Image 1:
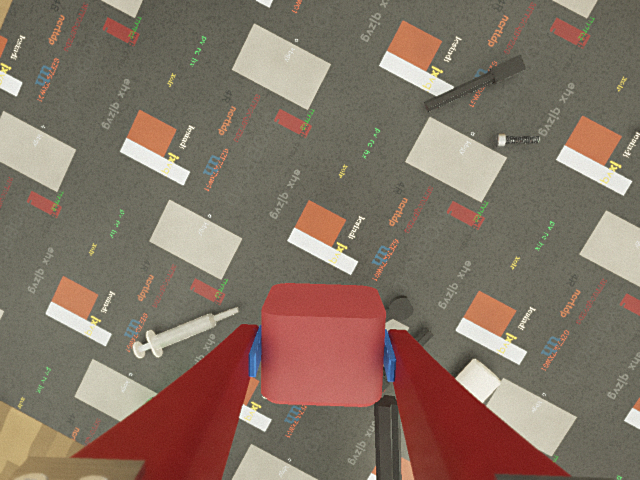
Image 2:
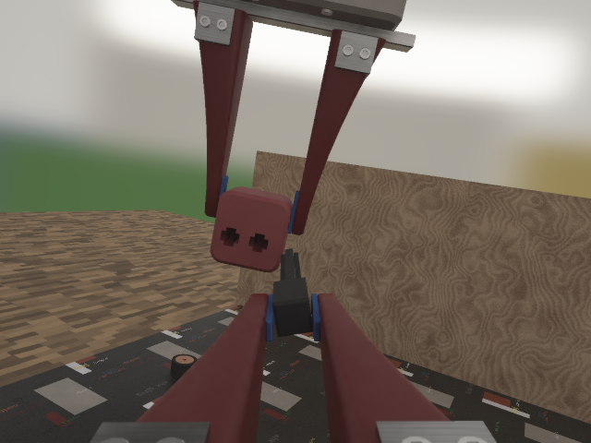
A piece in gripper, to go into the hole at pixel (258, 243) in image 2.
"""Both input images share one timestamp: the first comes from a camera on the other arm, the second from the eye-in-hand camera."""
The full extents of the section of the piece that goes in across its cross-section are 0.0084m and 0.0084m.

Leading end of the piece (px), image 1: (386, 400)
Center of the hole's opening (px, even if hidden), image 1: (338, 375)
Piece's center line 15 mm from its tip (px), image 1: (388, 440)
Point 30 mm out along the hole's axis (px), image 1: (335, 455)
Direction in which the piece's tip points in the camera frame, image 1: [-0.05, -0.99, -0.15]
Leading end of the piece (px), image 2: (290, 257)
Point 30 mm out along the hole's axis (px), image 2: (249, 256)
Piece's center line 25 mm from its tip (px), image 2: (290, 271)
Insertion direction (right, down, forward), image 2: [0.05, -0.16, 0.99]
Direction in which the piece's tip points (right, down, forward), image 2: [-0.02, -0.17, 0.99]
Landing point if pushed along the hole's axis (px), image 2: (291, 252)
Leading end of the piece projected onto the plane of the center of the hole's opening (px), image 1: (388, 374)
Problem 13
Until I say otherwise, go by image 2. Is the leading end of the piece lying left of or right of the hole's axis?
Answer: Right
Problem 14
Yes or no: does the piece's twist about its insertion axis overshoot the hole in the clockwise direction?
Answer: No
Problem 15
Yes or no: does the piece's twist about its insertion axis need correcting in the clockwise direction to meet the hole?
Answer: Yes
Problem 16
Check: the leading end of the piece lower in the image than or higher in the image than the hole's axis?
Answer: Lower
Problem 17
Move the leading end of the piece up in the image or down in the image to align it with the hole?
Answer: Up
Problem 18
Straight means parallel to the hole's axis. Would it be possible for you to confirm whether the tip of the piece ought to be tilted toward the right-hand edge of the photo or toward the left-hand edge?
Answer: It ought to be tilted toward the right-hand edge.
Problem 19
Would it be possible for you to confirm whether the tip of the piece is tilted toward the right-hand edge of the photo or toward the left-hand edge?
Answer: It is tilted toward the left-hand edge.
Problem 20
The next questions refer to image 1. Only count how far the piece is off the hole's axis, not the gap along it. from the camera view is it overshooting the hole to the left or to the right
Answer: to the right
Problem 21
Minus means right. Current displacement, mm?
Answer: -17 mm
